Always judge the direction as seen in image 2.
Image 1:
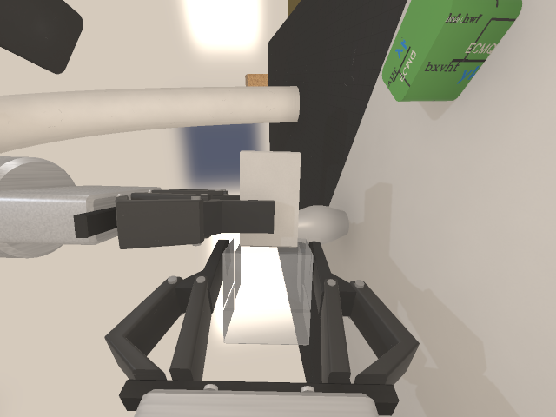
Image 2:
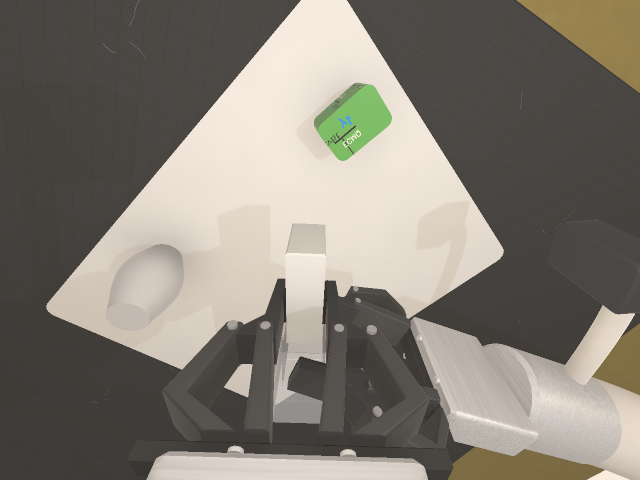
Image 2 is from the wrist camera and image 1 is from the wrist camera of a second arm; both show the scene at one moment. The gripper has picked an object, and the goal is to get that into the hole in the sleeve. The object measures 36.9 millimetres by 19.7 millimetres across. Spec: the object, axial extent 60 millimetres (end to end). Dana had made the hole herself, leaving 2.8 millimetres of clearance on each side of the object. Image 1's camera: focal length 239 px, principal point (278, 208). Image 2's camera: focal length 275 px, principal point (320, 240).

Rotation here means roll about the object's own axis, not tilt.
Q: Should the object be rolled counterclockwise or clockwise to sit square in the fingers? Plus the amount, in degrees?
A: 0°

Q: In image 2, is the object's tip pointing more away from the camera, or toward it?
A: away
